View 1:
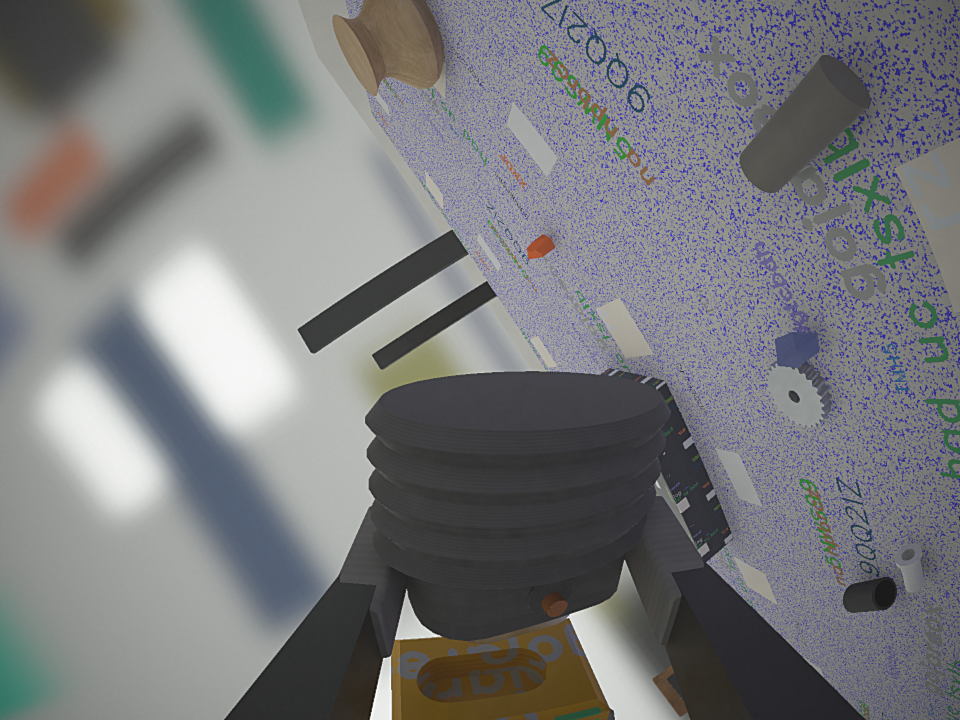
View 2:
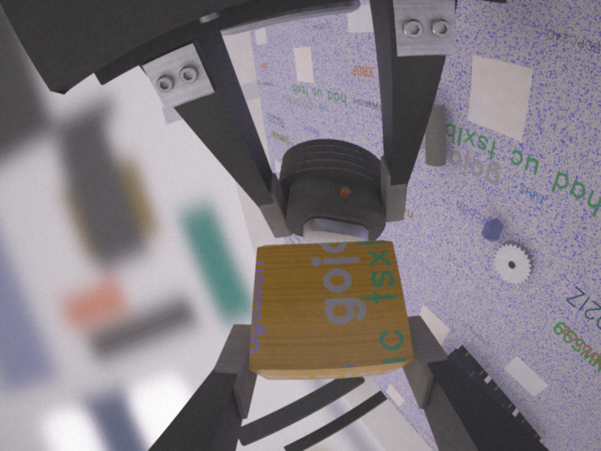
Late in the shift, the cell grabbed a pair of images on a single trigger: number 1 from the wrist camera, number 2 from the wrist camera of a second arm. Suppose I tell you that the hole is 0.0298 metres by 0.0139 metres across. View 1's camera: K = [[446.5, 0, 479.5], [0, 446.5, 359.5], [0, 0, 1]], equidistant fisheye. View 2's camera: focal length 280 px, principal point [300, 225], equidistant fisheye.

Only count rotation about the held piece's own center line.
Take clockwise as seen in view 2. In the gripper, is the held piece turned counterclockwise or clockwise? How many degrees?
clockwise, 22.6°
